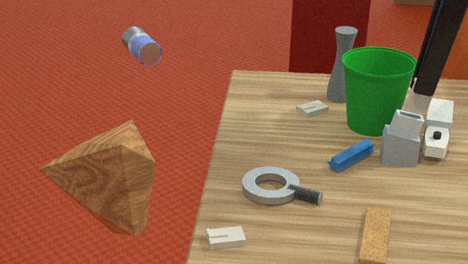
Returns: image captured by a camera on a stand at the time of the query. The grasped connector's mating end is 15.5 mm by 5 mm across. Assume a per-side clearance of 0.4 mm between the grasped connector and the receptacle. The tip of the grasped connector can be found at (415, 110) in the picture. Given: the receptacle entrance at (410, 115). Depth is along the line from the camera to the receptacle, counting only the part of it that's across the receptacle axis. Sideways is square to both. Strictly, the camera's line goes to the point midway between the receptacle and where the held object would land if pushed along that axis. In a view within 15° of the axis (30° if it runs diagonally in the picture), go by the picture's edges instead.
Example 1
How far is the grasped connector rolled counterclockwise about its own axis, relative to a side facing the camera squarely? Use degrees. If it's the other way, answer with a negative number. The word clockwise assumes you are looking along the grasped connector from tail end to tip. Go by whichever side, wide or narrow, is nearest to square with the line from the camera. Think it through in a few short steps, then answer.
Across its tip, its midline runs from (405, 108) to (424, 112)
Square to the camera, that would run from (405, 106) to (425, 113)
So it's rolled about 19° counterclockwise
Answer: +19

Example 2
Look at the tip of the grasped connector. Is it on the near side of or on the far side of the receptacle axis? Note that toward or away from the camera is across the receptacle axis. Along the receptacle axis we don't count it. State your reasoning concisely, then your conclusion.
Tip at (415, 110), receptacle at (410, 115)
Gap along the axis ≈ 6.6 mm
Pushed straight in, it lands at (411, 117)
Its miss has a component of 1.7 px to the near side
Scale that way ≈ 0.53 px/mm
Offset = 1.7 / 0.53 = 3.2 mm
Answer: Near side
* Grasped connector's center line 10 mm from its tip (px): (419, 98)
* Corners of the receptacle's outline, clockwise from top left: (399, 111), (420, 116), (421, 119), (400, 114)
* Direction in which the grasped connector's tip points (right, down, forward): [-0.19, 0.82, 0.54]
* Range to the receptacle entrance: 56.2 cm
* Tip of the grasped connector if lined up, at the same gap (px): (413, 107)
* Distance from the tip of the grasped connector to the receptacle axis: 3.6 mm
